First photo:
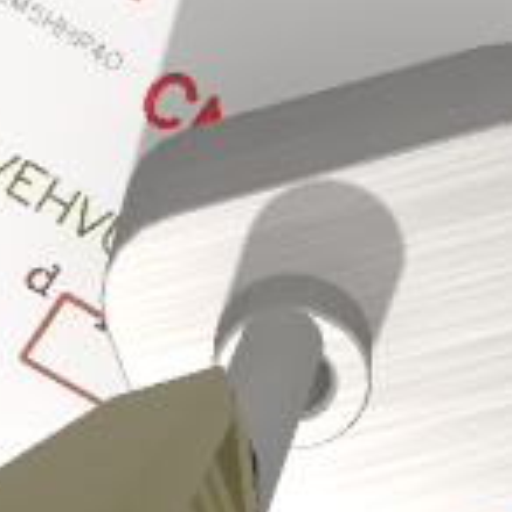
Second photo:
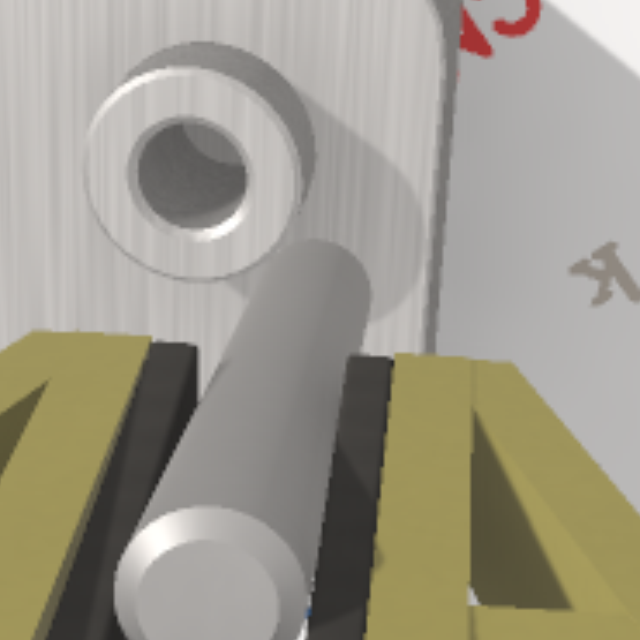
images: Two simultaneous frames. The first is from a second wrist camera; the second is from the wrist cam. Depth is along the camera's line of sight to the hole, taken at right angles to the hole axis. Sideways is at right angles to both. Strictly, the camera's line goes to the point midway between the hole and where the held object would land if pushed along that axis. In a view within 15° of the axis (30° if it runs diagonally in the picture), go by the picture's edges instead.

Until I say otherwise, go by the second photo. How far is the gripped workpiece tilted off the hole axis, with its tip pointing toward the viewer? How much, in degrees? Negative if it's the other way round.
-8
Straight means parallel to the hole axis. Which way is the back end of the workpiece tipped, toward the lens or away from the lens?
Toward the lens
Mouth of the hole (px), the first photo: (291,381)
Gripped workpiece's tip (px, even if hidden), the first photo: (284,337)
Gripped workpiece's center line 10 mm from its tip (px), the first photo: (260,400)
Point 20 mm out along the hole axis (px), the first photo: (285,510)
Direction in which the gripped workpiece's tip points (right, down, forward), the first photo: [0.20, -0.43, 0.88]
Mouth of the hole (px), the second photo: (190,179)
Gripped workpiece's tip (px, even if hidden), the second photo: (316,291)
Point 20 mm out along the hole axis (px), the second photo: (118,295)
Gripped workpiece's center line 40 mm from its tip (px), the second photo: (234,530)
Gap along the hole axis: 10.4 mm
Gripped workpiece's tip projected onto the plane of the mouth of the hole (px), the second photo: (337,232)
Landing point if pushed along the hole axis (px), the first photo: (287,279)
